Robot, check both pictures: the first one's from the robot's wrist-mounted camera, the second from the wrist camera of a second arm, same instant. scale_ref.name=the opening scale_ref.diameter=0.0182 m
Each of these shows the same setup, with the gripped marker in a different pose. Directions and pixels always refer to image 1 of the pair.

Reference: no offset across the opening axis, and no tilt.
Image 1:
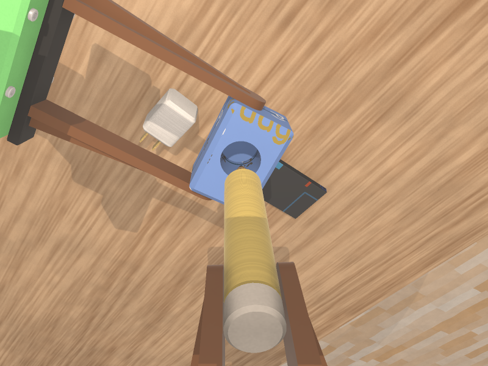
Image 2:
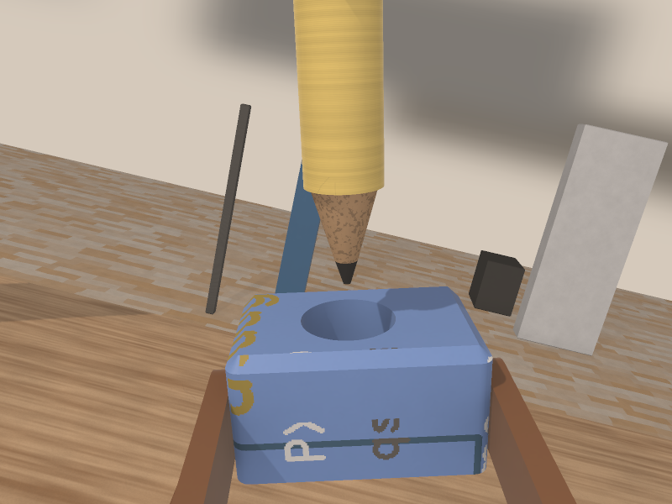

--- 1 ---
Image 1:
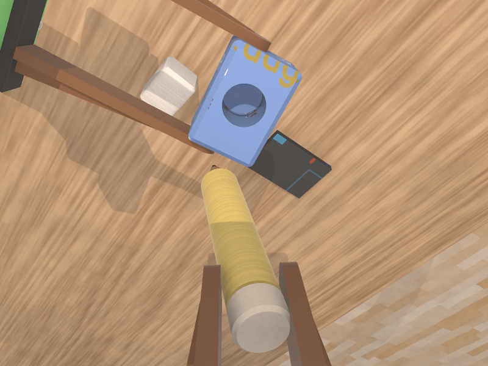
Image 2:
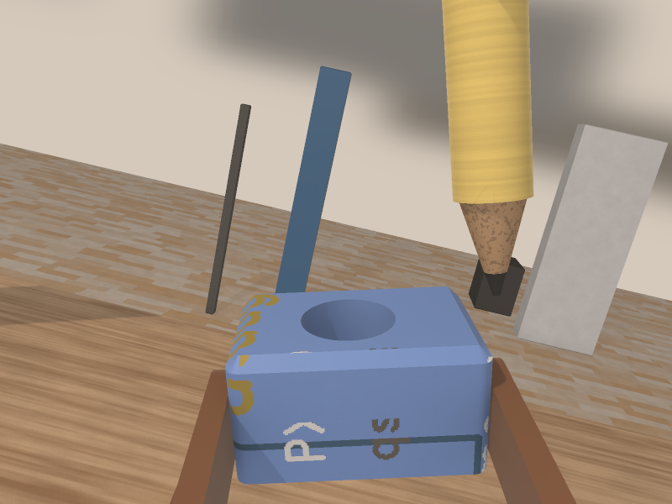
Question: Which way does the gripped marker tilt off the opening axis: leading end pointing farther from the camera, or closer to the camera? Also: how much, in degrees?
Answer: 1° closer

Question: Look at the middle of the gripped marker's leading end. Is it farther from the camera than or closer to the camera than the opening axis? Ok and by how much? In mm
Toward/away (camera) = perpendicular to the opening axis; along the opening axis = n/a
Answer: 25.2 mm farther

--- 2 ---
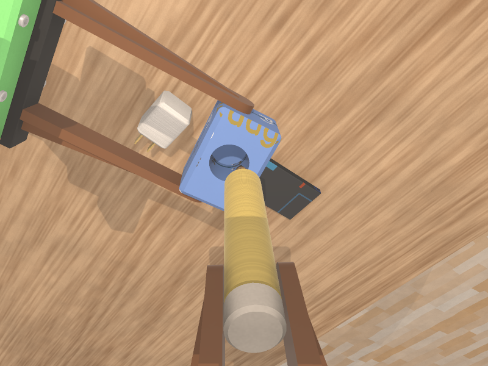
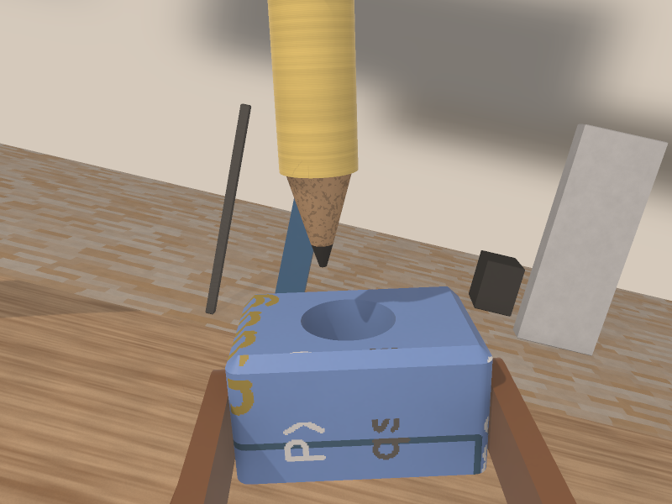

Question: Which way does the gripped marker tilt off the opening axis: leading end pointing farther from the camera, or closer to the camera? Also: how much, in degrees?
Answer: 0°

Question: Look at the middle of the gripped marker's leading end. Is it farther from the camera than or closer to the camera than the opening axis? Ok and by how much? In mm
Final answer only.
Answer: 2.1 mm closer

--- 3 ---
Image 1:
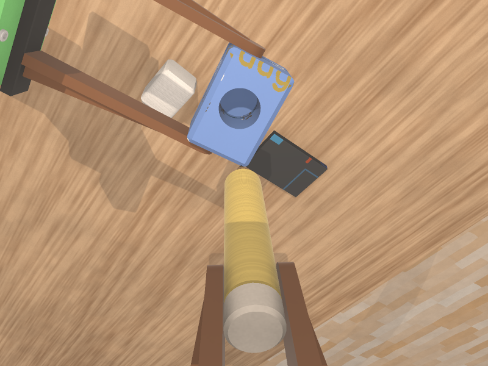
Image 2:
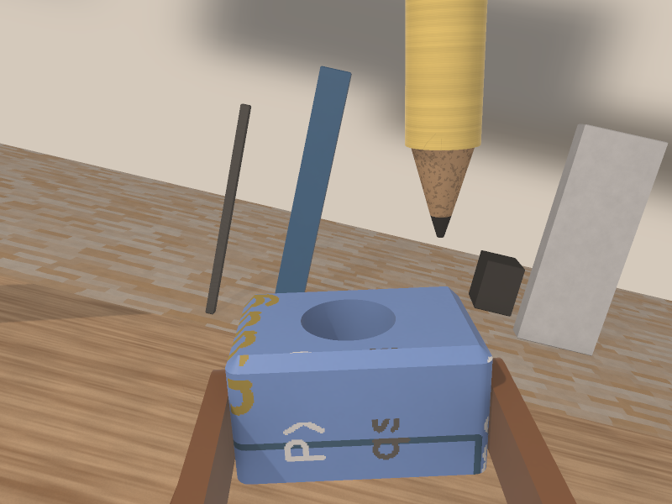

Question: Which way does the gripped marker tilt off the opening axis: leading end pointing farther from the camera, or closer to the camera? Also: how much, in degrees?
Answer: 0°

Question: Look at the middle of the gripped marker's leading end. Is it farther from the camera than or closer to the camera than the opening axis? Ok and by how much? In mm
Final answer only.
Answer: 22.0 mm farther
